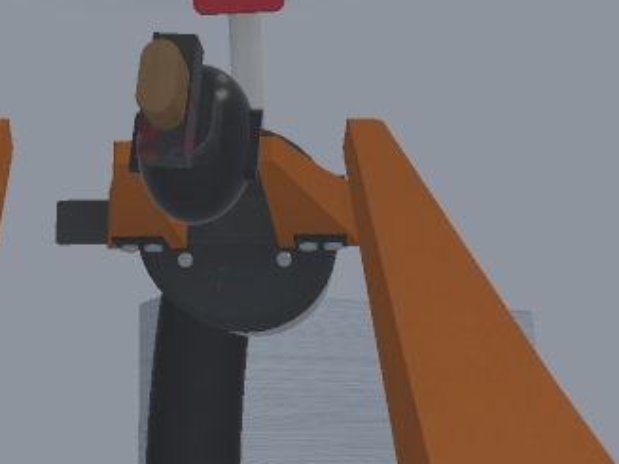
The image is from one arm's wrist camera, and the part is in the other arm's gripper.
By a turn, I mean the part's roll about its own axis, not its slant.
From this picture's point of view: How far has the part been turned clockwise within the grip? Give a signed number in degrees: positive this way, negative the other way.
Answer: +6
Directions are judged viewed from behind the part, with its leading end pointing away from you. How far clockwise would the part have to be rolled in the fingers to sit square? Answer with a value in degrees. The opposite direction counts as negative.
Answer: +6
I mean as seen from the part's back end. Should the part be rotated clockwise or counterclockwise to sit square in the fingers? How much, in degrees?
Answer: clockwise, 6°
